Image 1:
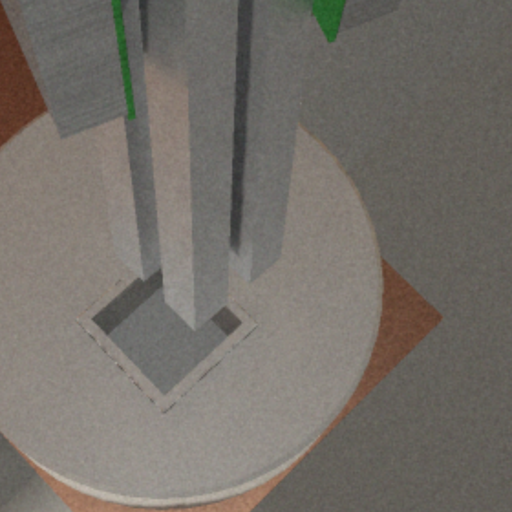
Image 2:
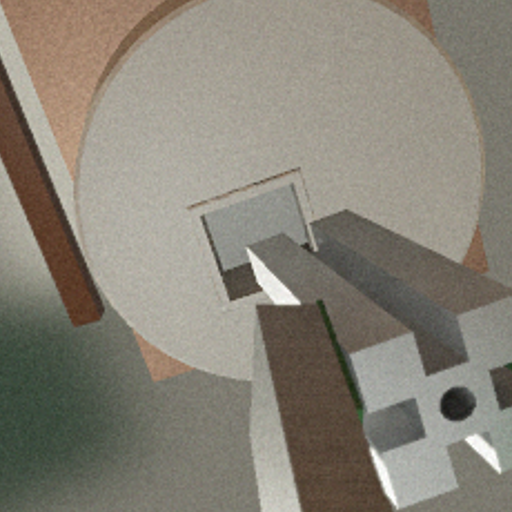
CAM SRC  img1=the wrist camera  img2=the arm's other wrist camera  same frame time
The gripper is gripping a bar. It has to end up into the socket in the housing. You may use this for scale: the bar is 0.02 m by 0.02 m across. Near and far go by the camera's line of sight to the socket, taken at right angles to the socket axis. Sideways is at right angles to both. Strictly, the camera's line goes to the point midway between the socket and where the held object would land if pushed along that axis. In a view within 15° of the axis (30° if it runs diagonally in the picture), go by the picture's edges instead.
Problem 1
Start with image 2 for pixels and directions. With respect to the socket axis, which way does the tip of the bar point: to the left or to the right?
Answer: Left
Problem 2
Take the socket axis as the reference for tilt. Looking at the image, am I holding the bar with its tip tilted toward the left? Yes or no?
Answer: Yes
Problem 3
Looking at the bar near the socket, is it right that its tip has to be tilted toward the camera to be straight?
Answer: Yes
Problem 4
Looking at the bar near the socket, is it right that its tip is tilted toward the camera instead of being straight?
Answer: No
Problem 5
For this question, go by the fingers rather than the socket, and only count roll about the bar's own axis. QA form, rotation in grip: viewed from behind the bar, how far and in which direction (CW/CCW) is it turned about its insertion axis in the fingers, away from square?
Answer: 20° CCW
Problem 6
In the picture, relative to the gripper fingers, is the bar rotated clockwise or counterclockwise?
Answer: It's rotated counterclockwise.
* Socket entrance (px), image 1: [167, 320]
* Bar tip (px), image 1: [197, 255]
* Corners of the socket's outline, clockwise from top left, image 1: [91, 318], [169, 249], [242, 322], [164, 396]
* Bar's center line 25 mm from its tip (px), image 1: [196, 176]
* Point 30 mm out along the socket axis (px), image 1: [164, 276]
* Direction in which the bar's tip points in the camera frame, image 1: [-0.04, 0.47, 0.88]
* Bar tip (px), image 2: [311, 277]
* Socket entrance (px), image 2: [261, 243]
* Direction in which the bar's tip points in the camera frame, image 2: [-0.06, -0.29, 0.96]
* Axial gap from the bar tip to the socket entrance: 26.4 mm
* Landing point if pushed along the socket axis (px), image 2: [294, 234]
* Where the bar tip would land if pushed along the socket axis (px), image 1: [195, 297]
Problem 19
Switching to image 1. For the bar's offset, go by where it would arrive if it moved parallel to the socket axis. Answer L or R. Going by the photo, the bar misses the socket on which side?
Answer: R
